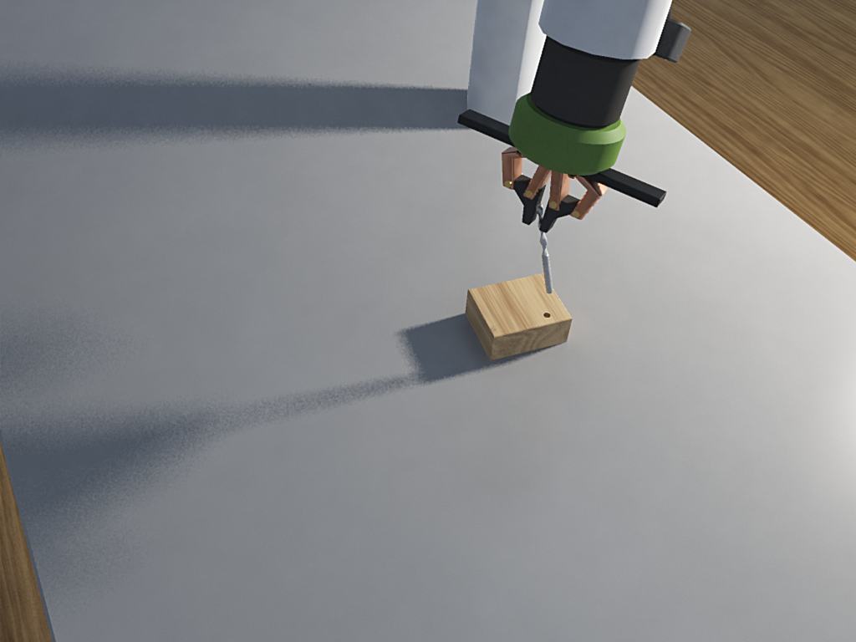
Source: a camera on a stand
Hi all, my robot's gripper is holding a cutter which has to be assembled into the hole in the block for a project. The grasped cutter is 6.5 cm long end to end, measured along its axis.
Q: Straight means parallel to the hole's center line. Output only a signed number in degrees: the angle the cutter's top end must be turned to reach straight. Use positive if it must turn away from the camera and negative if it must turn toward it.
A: -10
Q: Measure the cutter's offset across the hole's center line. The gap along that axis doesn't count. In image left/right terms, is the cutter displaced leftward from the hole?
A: Yes
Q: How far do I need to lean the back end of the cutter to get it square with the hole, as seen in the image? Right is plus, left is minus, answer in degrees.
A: 16°
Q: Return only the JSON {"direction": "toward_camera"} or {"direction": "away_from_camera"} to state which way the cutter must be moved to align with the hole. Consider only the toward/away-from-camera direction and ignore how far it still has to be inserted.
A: {"direction": "toward_camera"}
